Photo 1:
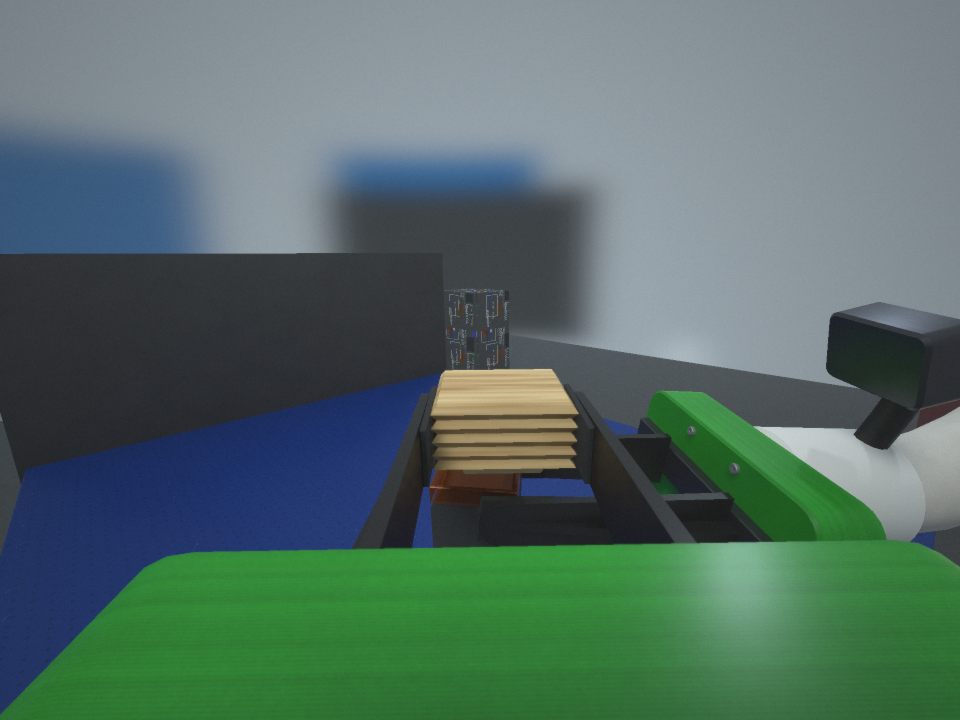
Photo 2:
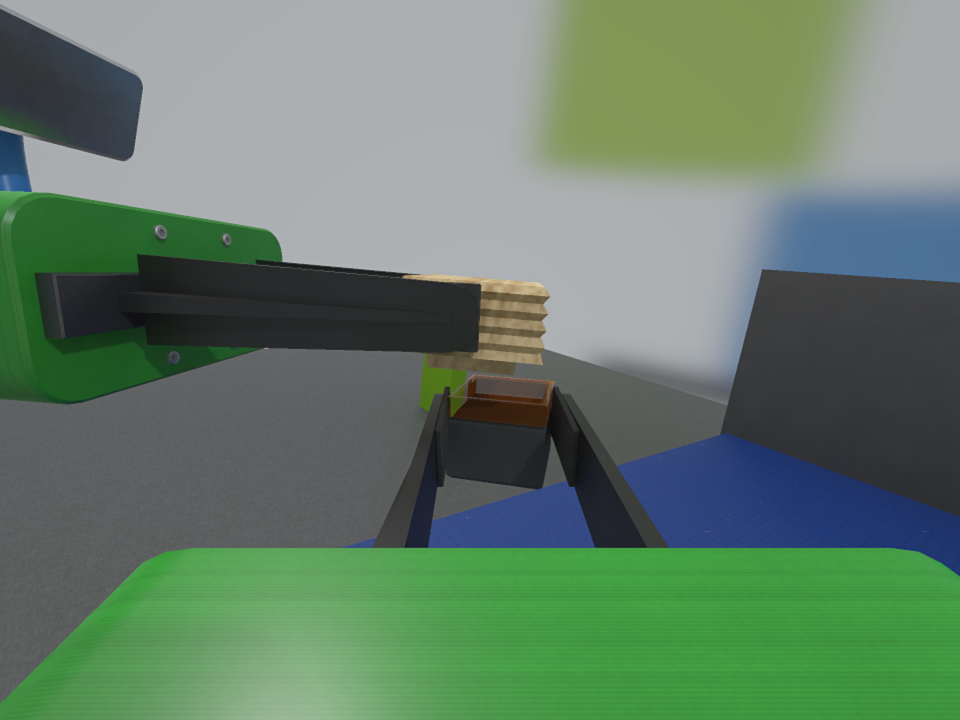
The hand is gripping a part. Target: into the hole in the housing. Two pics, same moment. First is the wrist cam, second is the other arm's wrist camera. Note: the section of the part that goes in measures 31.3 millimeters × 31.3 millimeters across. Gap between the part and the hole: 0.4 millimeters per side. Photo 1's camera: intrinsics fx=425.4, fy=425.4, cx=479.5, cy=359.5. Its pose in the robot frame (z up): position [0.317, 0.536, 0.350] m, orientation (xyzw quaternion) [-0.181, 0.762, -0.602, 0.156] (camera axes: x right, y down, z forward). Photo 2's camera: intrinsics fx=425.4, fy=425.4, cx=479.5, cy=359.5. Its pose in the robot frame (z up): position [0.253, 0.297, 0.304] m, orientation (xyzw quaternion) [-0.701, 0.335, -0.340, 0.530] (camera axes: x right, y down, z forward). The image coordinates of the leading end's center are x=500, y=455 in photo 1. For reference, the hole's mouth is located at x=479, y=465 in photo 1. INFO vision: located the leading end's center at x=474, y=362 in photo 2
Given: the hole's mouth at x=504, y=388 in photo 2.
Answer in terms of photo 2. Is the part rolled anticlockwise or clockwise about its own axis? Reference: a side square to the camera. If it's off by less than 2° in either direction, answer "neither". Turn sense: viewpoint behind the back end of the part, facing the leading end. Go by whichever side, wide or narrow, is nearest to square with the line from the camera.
Clockwise
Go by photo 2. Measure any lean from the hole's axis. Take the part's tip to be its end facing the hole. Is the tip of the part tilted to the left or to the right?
The tip is tilted to the left.
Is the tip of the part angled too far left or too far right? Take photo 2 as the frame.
Too far left
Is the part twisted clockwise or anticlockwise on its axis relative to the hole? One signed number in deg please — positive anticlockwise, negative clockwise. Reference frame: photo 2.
8
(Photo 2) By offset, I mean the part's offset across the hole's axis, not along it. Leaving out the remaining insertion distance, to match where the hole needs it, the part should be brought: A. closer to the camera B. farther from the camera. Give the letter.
B
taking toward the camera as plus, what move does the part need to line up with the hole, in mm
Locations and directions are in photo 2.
-8.7 mm
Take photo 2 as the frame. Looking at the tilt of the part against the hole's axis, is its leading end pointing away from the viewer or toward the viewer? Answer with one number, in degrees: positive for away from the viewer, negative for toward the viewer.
1
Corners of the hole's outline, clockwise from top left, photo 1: x=451, y=445, x=515, y=449, x=511, y=488, x=437, y=483
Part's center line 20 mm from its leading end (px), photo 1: x=500, y=411
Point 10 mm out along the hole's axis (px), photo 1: x=478, y=446
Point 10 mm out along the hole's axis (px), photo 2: x=505, y=364
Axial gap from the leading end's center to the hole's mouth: 12.3 mm
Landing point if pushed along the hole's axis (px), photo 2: x=474, y=392
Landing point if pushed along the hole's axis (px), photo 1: x=500, y=479
